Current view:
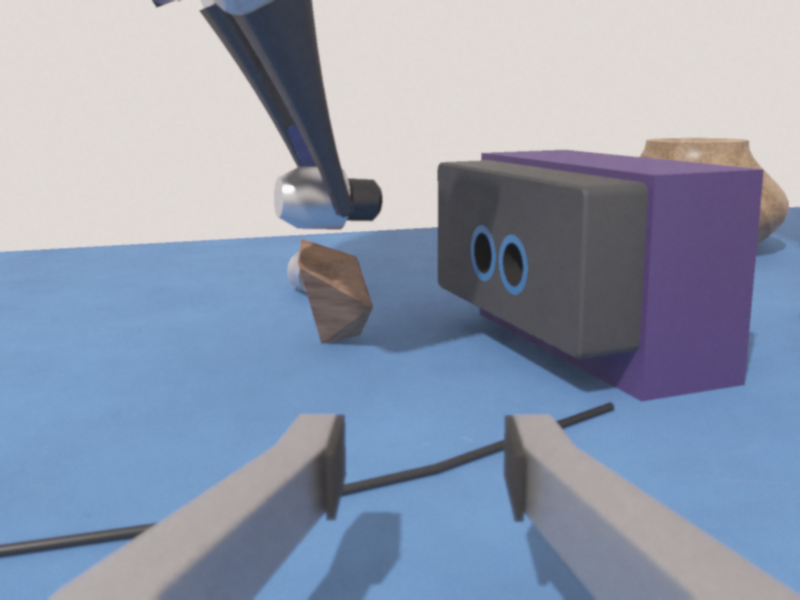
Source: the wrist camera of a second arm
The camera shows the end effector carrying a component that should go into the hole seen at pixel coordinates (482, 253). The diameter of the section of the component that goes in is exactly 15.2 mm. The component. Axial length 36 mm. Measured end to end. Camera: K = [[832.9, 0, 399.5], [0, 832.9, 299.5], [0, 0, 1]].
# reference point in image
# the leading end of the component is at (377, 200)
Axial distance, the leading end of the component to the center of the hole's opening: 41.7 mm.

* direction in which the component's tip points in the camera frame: [0.93, -0.01, 0.37]
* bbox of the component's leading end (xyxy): [372, 185, 382, 215]
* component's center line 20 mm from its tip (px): (323, 198)
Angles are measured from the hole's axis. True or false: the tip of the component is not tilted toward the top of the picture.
True
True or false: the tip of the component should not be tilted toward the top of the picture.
False
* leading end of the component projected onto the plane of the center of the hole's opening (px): (483, 194)
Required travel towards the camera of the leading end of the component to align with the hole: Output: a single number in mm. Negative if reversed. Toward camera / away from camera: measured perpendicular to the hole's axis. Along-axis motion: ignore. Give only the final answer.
-3.6
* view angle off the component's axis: 70°
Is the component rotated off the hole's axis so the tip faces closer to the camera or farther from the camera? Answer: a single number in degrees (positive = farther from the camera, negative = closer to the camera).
2
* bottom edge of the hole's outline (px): (484, 273)
